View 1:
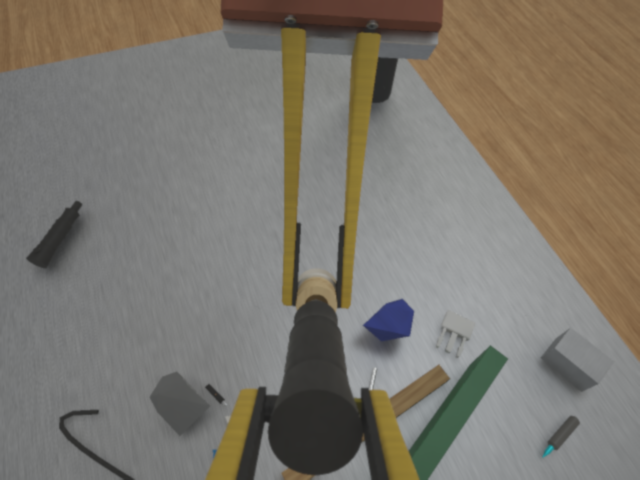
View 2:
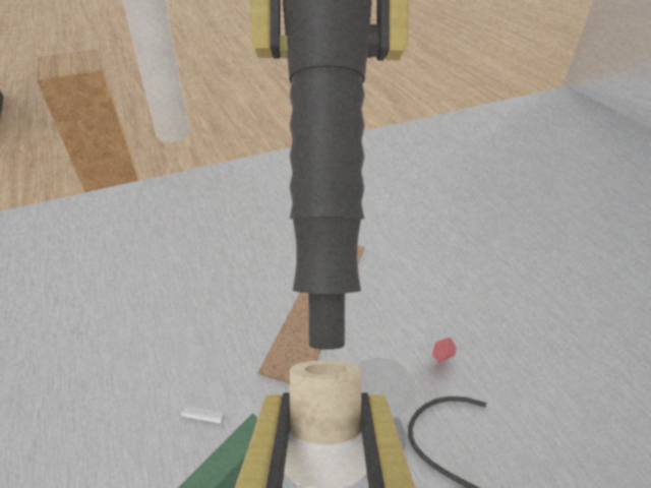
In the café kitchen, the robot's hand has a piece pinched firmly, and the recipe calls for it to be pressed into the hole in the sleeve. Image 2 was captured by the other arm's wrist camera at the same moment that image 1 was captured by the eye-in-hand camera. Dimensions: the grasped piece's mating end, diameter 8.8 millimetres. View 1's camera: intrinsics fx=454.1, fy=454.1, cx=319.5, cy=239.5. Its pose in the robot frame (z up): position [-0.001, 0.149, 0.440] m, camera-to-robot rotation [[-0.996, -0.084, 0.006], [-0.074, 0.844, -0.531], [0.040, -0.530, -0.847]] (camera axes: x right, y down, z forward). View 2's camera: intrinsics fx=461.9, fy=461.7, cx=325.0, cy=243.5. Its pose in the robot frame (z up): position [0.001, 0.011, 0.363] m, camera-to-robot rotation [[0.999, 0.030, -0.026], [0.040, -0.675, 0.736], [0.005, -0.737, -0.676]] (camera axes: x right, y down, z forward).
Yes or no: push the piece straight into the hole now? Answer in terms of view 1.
Yes. It's lined up and straight, so push it straight in.
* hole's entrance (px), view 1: (316, 305)
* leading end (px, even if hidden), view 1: (315, 309)
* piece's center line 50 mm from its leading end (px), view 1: (315, 367)
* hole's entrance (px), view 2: (325, 369)
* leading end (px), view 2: (326, 345)
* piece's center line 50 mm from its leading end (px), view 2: (327, 137)
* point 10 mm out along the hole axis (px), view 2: (325, 327)
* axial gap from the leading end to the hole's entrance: 5.6 mm
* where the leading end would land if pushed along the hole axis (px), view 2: (326, 369)
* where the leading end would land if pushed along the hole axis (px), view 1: (315, 305)
